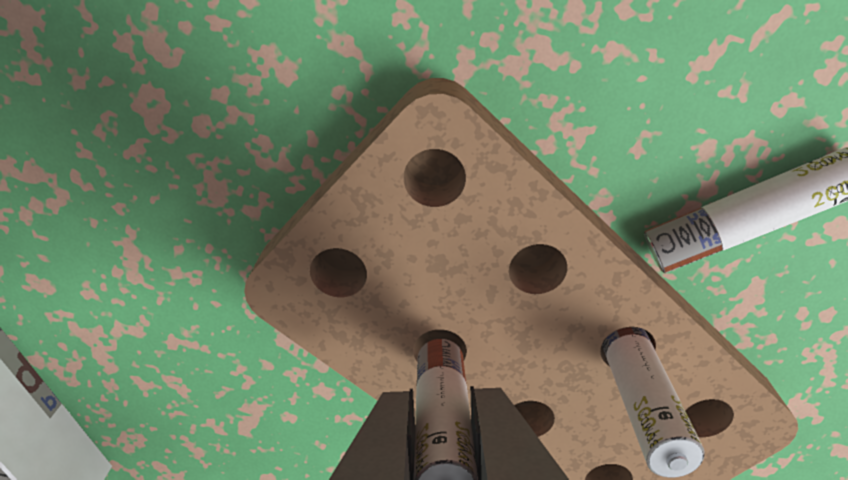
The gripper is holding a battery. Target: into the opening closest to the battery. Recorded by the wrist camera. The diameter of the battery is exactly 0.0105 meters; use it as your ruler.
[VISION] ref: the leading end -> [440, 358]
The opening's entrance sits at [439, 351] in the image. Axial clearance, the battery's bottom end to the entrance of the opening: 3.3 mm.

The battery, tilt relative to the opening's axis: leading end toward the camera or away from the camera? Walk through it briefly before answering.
Leading end at [440, 358]
30 mm back along its center line: [443, 437]
If it were straight, that would be at [440, 462]
The difference has a component of 23.1 px toward the camera
At about 3.94 px/mm, that's 23.1 / 3.94 = 5.9 mm
Its back end leans asin(5.9 / 30) = 11° that way, so its leading end points away from the camera
So: away
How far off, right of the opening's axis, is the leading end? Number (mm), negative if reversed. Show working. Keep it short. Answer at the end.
Leading end at [440, 358], opening at [439, 351]
Gap along the axis ≈ 3.3 mm
Pushed straight in, it lands at [440, 349]
Its miss has a component of 0.5 px right
Scale that way ≈ 4.27 px/mm
Offset = 0.5 / 4.27 = 0.1 mm
So: 0.1
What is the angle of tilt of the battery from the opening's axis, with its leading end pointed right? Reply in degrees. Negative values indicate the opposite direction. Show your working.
Leading end at [440, 358]
30 mm back along its center line: [443, 437]
If it were straight, that would be at [440, 462]
The difference has a component of 3.5 px right
At about 5.45 px/mm, that's 3.5 / 5.45 = 0.6 mm
Its back end leans asin(0.6 / 30) = 1° that way, so its leading end points left
So: -1
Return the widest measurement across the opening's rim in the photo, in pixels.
54 px
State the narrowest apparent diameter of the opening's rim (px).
43 px
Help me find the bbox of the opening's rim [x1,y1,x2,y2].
[413, 329, 466, 372]
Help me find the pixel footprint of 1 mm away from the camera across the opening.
3.4
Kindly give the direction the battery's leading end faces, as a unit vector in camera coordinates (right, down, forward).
[0.01, -0.28, 0.96]
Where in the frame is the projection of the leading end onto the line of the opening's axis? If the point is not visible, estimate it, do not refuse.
[439, 360]
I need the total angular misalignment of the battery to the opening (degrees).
11°
